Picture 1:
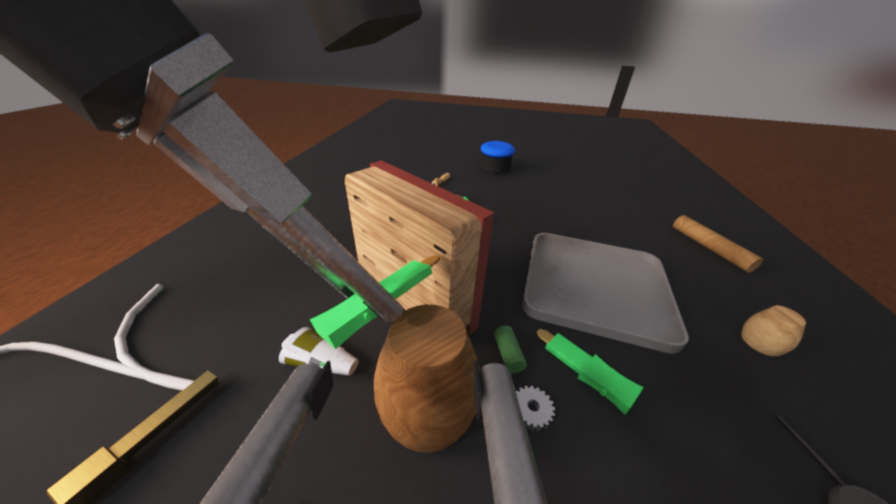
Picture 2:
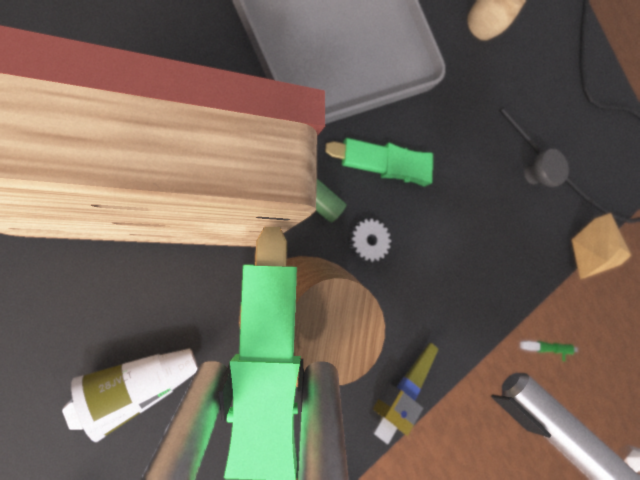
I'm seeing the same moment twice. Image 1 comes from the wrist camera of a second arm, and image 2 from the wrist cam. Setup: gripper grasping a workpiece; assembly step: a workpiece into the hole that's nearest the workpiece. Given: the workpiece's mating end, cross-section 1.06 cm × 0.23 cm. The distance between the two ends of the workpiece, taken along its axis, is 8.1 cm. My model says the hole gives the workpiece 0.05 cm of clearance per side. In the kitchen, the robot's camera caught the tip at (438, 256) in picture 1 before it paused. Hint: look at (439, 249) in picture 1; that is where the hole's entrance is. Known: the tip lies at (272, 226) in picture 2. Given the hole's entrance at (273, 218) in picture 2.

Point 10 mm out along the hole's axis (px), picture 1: (428, 255)
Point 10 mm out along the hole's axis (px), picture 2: (272, 248)
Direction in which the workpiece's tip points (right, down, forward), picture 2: [0.03, -1.00, 0.05]
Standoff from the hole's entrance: 2 mm
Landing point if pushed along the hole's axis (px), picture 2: (272, 220)
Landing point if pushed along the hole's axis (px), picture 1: (440, 254)
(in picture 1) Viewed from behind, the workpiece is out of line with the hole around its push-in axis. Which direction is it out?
Counterclockwise
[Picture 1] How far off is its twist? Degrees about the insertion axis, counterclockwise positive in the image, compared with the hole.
+18.2
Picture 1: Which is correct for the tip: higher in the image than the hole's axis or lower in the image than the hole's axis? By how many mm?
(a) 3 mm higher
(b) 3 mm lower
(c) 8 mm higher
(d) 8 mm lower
b
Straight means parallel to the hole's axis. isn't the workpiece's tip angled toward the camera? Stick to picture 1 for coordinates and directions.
yes
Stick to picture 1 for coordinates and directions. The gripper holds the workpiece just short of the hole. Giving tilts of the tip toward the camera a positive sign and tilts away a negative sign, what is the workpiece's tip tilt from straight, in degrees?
+3.2°
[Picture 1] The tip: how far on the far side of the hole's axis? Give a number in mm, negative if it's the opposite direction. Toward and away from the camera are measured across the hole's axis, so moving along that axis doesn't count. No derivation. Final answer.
3
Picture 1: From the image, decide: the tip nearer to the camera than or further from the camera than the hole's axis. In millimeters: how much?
3 mm further
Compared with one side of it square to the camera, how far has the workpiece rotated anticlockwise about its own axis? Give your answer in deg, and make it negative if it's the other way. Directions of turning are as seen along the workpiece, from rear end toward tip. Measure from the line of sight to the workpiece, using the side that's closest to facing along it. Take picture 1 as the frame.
-31.4
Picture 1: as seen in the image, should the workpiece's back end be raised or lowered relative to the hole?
it should be raised.
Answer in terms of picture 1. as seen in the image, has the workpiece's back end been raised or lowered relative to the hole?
it's been lowered.
